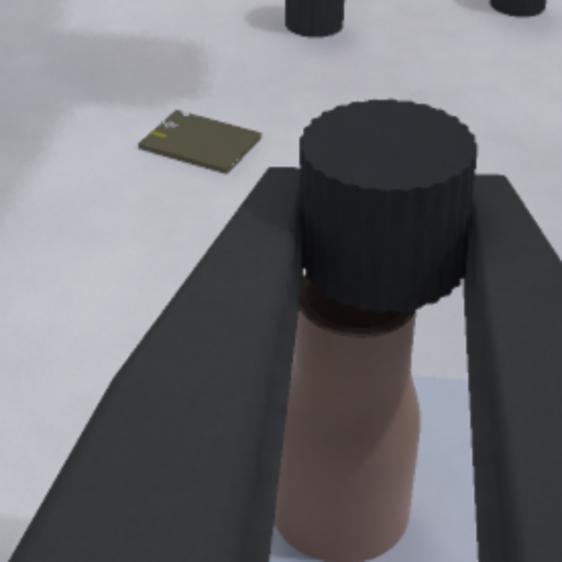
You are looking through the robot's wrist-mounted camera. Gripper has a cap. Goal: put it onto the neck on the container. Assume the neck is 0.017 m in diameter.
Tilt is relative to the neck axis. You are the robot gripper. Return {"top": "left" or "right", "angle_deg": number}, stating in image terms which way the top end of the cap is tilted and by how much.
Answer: {"top": "left", "angle_deg": 3}
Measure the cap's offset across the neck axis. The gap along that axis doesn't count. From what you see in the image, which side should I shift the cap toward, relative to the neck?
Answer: The left
